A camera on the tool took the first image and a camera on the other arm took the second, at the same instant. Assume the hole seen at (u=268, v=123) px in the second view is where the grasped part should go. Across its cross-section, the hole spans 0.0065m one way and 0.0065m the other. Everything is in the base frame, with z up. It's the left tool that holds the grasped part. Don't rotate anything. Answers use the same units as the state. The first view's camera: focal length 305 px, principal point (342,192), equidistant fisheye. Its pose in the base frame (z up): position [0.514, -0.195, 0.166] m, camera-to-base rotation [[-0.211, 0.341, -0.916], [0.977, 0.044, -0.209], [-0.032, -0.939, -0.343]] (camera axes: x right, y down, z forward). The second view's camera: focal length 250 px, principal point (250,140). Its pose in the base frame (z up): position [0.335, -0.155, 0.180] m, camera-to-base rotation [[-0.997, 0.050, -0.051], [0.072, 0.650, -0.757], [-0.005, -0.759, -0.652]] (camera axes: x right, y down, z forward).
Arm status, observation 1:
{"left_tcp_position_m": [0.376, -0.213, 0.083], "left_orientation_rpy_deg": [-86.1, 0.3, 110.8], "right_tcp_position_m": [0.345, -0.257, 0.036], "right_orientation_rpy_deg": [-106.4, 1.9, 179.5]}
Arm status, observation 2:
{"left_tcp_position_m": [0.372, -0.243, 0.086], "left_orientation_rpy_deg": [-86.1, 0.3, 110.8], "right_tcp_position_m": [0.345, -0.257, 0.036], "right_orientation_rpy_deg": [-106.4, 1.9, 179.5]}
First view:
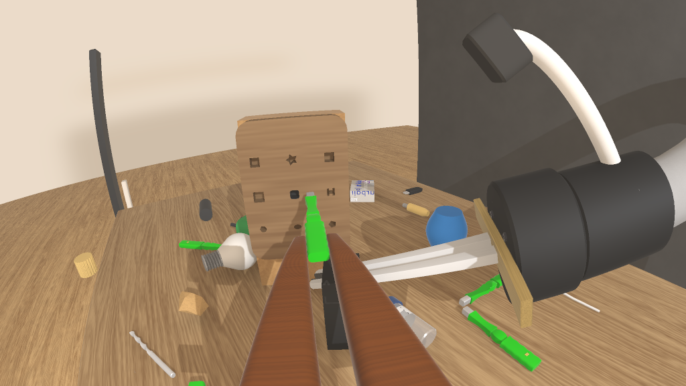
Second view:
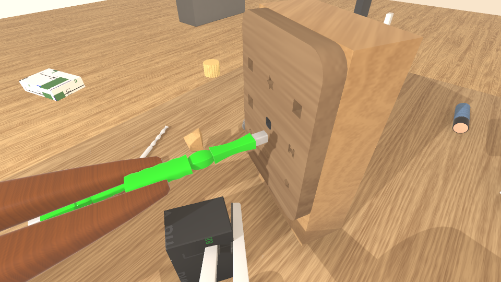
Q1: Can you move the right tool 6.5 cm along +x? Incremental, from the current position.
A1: [0.065, 0.000, 0.000]
